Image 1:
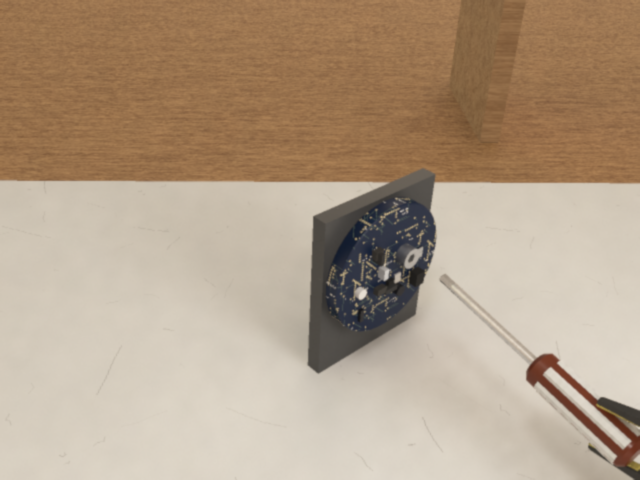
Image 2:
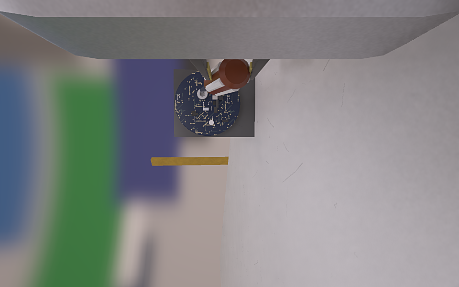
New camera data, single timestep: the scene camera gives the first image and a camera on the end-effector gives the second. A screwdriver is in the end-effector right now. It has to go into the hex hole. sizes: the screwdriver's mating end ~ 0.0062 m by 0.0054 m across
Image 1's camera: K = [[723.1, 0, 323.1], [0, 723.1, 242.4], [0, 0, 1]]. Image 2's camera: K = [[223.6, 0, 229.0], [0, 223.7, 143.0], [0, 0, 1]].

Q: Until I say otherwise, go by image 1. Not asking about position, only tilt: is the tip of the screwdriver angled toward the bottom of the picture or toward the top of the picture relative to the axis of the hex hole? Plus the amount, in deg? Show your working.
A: Tip at (442, 277)
50 mm back along its center line: (498, 328)
If it were straight, that would be at (506, 315)
The difference has a component of 15.6 px toward the bottom of the picture
At about 1.66 px/mm, that's 15.6 / 1.66 = 9.4 mm
Its rear end leans asin(9.4 / 50) = 11° that way, so its tip points toward the top of the picture
Final answer: 11 degrees up
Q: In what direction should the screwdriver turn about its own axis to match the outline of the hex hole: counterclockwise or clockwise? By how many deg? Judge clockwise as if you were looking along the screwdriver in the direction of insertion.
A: Unclear from this view: somewhere between 31 degrees clockwise and 17 degrees counterclockwise. A closer look or another angle would help.
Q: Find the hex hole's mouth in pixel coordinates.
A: (412, 258)
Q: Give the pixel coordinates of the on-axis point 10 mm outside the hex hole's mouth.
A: (423, 265)
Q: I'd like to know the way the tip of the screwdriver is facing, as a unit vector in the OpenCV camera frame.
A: [-0.58, -0.60, 0.55]
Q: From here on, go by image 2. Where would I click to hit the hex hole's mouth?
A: (202, 93)
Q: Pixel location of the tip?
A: (201, 90)
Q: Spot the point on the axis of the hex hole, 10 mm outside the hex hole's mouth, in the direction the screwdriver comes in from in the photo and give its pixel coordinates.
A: (202, 92)
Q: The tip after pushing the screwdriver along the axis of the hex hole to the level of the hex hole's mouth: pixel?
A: (202, 93)
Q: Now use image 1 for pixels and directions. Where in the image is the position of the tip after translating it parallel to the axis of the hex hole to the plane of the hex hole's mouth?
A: (412, 258)
